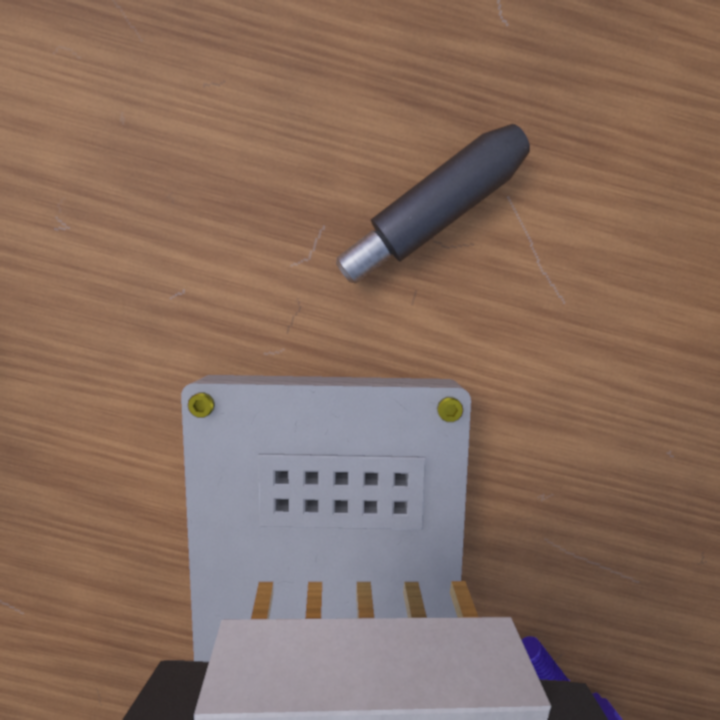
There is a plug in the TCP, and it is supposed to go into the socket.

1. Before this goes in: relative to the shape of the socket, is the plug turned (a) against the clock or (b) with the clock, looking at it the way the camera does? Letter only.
b
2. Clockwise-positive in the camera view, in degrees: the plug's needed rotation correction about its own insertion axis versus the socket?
-2.0°
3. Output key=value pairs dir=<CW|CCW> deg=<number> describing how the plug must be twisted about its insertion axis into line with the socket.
dir=CCW deg=2.0
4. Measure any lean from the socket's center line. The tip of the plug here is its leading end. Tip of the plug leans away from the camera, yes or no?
No
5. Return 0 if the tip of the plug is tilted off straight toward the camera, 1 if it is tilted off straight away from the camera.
0
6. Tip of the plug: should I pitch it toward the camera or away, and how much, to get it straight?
Away, 8.3°
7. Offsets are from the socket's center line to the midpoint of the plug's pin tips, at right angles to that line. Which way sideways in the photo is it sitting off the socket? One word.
right
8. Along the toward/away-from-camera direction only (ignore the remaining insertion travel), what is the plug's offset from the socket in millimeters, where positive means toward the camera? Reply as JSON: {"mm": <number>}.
{"mm": 0.8}
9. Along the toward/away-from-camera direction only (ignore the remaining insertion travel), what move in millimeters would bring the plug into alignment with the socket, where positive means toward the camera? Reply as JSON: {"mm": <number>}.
{"mm": -0.8}
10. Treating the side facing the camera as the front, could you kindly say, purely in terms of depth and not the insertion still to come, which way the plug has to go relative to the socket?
Toward the back
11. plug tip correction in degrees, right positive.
4.4
